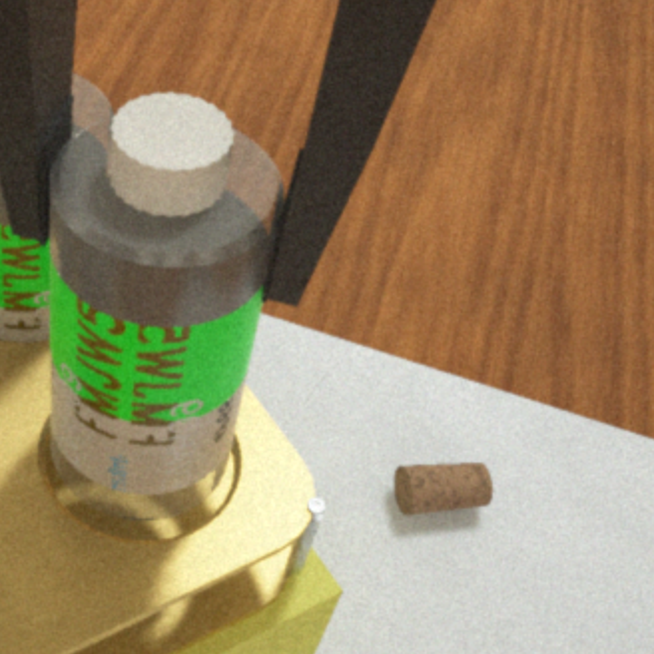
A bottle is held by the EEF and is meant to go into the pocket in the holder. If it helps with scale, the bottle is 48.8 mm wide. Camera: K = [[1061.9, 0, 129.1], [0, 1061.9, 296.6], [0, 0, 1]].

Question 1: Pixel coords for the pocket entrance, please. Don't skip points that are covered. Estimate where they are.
(140, 452)
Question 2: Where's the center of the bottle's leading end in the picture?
(140, 446)
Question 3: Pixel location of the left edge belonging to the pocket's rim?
(46, 440)
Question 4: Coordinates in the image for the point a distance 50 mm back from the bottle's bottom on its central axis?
(152, 326)
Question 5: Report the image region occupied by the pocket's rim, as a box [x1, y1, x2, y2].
[44, 377, 234, 537]
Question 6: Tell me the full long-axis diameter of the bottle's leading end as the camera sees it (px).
163 px
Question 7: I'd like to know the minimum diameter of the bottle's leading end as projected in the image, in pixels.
135 px
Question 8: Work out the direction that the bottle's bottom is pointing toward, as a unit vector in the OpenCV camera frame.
[-0.05, 0.68, 0.74]
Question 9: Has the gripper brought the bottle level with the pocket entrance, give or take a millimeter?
yes
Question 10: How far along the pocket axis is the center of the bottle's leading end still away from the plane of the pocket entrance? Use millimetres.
0.4 mm
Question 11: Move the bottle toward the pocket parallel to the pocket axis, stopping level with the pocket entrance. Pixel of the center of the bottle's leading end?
(140, 447)
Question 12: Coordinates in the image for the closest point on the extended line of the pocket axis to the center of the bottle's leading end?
(140, 451)
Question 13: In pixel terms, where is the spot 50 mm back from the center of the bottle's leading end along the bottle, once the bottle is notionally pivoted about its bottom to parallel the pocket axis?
(154, 327)
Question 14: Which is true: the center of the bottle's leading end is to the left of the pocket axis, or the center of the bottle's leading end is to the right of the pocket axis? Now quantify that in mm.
left, 0.2 mm
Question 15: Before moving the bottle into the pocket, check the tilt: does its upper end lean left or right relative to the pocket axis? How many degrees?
left, 1°
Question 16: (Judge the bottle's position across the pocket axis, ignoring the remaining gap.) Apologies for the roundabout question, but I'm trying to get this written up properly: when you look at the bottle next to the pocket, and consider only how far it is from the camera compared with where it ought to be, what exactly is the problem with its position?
It's too far from the camera
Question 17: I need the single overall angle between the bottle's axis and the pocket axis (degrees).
1°
